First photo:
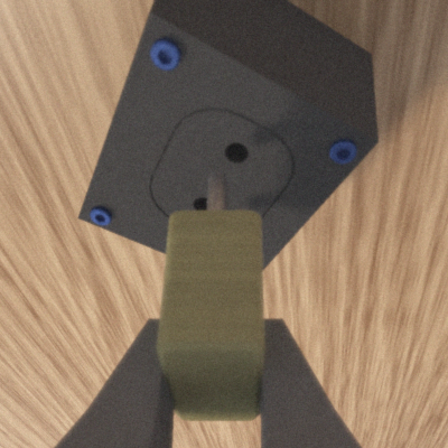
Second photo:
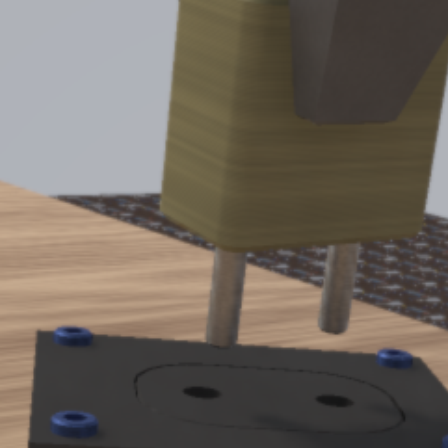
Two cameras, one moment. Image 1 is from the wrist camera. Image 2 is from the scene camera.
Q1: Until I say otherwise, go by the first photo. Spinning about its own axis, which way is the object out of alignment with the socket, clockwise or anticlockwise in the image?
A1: It's out anticlockwise.
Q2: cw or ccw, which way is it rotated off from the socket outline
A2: ccw
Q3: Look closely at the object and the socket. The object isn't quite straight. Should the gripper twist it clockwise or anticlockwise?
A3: clockwise
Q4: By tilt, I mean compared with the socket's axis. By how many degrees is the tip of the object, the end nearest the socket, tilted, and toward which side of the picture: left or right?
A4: 6° to the left
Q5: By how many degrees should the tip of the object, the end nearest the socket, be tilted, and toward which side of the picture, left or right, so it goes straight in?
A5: 6° to the right
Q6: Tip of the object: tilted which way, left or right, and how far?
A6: 6° to the left
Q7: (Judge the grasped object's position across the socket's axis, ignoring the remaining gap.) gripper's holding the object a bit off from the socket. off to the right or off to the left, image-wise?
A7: to the right
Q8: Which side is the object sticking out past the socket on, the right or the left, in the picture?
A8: right
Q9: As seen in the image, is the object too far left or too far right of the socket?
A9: Too far right
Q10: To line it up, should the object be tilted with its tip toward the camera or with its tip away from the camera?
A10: Tilt it 2° with its tip away from the camera.
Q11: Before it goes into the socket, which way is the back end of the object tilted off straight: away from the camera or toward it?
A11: The back end is tilted 2° away from the camera.
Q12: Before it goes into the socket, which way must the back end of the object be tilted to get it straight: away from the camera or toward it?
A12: The back end must be tilted 2° toward the camera.
